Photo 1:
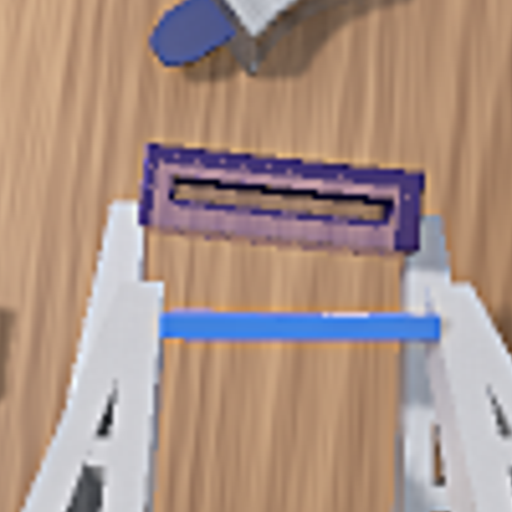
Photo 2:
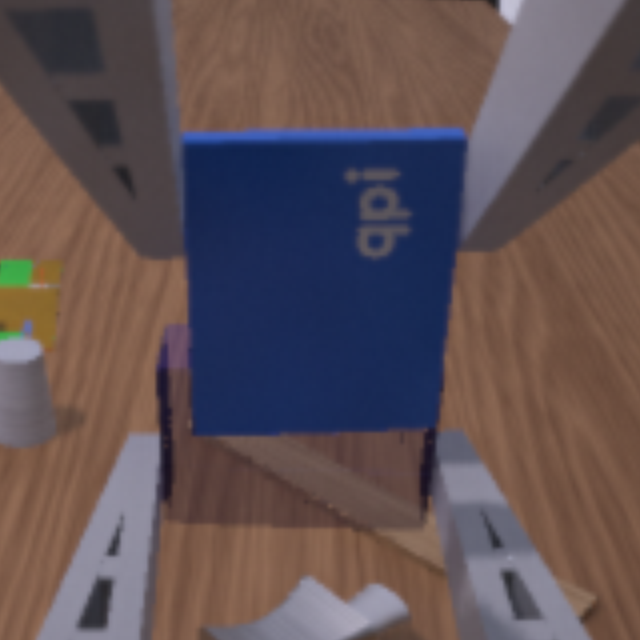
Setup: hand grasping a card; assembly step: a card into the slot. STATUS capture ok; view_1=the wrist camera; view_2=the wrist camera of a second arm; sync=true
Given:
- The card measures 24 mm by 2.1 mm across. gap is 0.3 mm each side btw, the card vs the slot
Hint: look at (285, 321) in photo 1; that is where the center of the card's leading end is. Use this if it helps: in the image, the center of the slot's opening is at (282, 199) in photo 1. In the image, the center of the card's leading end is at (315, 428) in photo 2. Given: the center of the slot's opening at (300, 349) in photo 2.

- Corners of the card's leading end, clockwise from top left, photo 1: (174, 310), (395, 312), (395, 331), (174, 329)
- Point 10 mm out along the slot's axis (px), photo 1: (285, 192)
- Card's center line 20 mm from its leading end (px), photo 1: (294, 325)
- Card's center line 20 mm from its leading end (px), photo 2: (321, 257)
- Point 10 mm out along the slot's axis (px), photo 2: (302, 273)
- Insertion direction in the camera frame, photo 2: [-0.01, 0.90, 0.44]
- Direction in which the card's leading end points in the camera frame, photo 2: [-0.01, 0.90, 0.44]
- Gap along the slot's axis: 0.2 mm
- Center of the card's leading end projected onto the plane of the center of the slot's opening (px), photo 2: (315, 429)
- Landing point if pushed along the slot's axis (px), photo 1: (285, 321)
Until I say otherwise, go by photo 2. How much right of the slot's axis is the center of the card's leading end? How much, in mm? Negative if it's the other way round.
1.8
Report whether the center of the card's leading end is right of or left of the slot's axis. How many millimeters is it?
1.8 mm right
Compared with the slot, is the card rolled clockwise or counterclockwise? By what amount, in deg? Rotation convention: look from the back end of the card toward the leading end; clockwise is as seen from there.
5.3° counterclockwise
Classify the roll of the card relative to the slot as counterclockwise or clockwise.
Counterclockwise
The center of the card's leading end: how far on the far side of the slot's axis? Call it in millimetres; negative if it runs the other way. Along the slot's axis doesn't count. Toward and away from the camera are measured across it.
-13.4
